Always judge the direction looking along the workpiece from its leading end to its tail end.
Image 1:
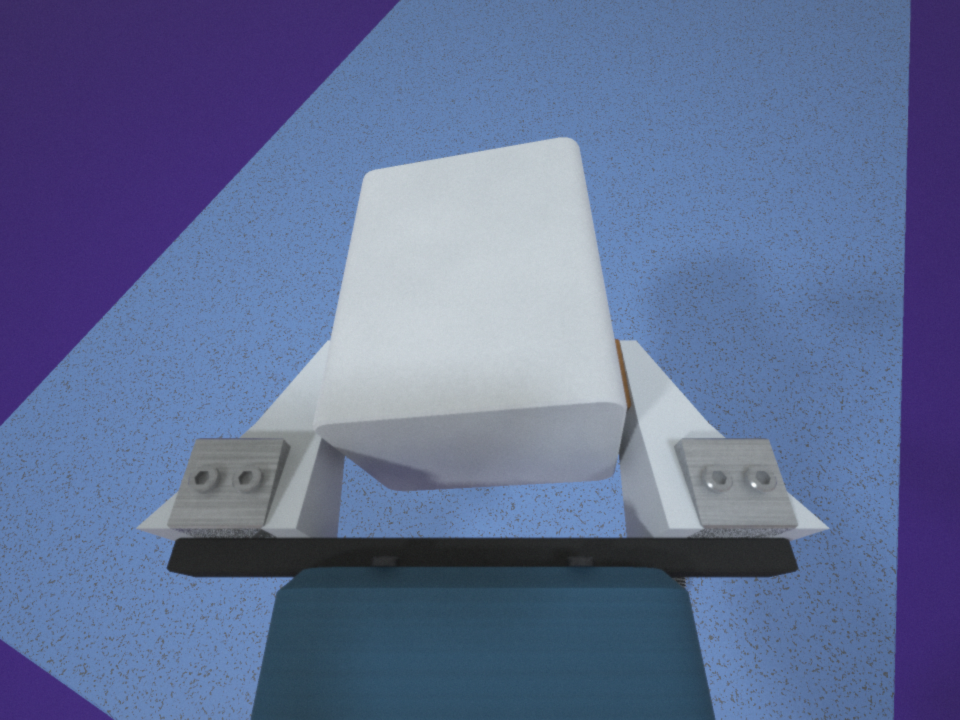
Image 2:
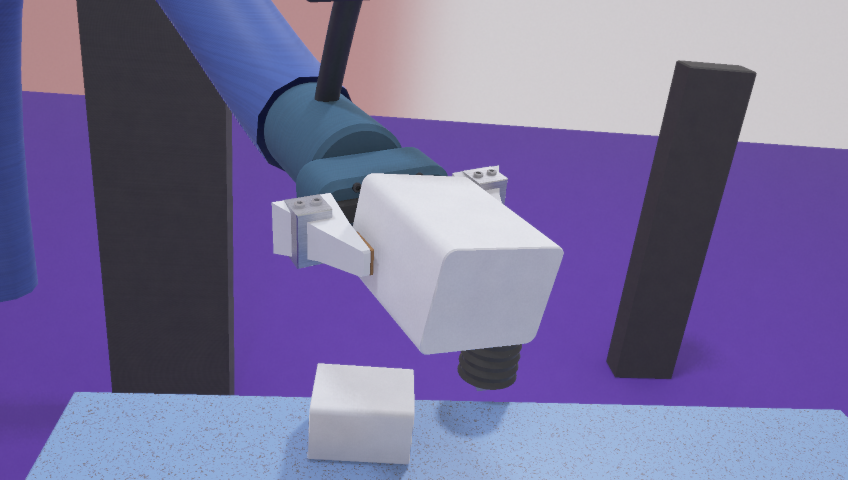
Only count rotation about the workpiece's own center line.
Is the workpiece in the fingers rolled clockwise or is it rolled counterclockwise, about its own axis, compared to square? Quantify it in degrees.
Clockwise, 11°
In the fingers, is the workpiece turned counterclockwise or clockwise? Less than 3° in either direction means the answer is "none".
Clockwise
